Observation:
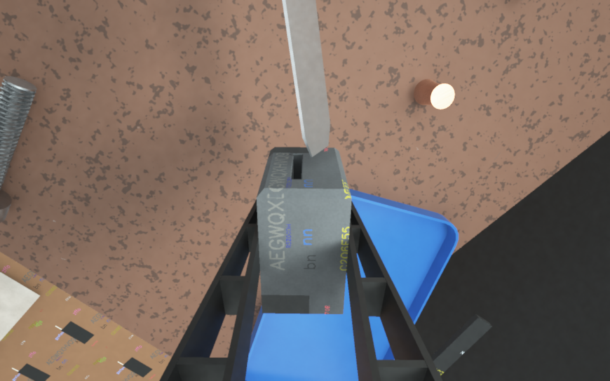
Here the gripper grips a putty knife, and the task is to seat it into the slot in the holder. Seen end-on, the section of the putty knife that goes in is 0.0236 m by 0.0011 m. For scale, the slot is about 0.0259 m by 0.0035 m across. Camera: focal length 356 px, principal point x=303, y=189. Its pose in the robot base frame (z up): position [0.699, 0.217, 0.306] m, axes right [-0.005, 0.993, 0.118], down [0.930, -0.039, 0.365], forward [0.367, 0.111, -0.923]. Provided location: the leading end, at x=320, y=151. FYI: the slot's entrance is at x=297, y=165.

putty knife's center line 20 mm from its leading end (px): x=312, y=96
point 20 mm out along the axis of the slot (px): x=297, y=110
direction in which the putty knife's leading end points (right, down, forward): [0.14, 0.93, 0.33]
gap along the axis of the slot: 4 mm
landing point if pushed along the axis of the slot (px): x=319, y=160
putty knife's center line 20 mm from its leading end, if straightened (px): x=321, y=96
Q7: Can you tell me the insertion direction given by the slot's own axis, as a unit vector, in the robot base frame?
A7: [1.00, 0.00, -0.05]
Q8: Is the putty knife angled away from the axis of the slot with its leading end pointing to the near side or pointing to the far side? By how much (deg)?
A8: 5° to the near side
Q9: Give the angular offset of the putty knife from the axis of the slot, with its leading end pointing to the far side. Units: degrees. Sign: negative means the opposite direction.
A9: -5
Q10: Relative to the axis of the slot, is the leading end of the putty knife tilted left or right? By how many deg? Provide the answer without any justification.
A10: 9° right
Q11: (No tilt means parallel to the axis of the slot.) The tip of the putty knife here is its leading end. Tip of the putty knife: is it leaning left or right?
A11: Right.
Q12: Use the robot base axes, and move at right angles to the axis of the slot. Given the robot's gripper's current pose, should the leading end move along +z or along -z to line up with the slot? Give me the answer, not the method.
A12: +z
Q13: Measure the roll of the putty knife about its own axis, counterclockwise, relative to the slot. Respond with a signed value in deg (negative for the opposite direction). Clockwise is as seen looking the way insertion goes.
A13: -25
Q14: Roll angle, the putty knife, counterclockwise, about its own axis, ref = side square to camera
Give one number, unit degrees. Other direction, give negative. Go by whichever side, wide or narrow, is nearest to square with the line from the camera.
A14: -24
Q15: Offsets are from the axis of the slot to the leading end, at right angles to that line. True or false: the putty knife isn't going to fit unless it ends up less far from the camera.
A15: True
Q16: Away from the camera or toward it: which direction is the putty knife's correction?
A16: Toward the camera.
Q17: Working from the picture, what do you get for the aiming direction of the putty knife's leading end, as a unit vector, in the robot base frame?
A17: [0.99, 0.14, 0.06]
